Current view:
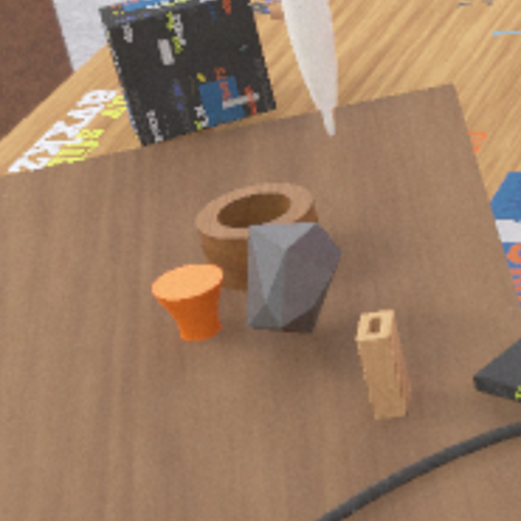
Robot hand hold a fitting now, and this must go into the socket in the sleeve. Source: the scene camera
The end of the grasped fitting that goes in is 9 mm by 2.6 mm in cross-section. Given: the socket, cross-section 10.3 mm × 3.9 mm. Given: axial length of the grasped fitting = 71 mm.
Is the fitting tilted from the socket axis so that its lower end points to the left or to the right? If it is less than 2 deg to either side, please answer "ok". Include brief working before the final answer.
Lower end at [332, 131]
30 mm back along its center line: [312, 38]
If it were straight, that would be at [310, 37]
The difference has a component of 2.1 px to the right
At about 3.52 px/mm, that's 2.1 / 3.52 = 0.6 mm
Its back end leans asin(0.6 / 30) = 1° that way, so its lower end points to the left
Answer: ok

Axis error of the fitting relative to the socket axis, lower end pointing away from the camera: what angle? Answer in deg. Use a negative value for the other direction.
2
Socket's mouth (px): [374, 325]
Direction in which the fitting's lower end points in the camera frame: [0.11, 0.85, 0.52]

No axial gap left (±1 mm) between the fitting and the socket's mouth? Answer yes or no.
No
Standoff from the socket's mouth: 63.1 mm
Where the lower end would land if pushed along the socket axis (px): [375, 316]
